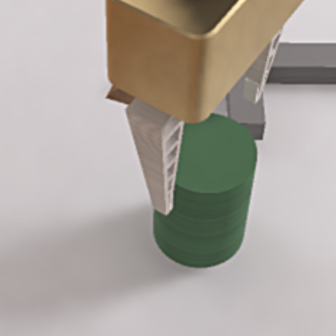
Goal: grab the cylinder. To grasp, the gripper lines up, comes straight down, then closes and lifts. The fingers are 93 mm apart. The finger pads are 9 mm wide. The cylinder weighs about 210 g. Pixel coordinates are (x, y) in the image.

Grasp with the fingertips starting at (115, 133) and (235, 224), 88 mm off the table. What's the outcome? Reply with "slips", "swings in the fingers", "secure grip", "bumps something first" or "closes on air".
closes on air
